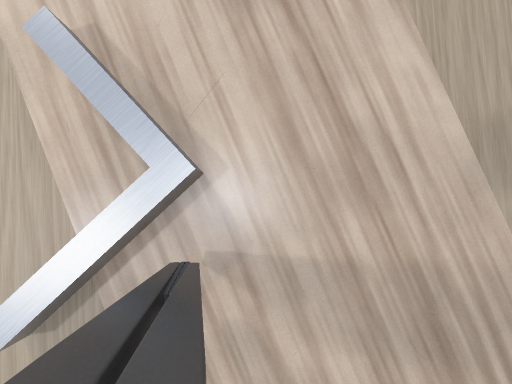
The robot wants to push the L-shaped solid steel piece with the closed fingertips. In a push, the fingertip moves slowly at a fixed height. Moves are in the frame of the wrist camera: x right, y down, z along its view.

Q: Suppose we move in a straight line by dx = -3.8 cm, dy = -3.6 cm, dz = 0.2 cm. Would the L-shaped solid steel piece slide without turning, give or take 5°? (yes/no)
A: yes
